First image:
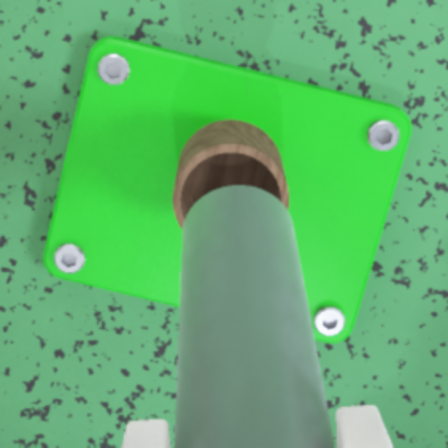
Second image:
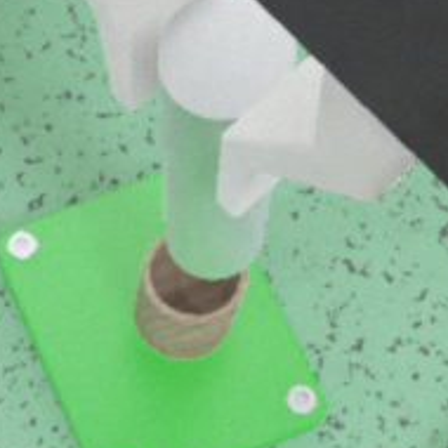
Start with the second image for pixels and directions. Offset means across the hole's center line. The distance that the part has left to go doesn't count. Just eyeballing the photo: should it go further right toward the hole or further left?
It should go further left.
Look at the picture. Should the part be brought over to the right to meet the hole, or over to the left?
left
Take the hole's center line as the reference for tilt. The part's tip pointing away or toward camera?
away
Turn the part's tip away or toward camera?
toward
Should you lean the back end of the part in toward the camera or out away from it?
away
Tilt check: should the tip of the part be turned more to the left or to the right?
left
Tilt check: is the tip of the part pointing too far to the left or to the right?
right
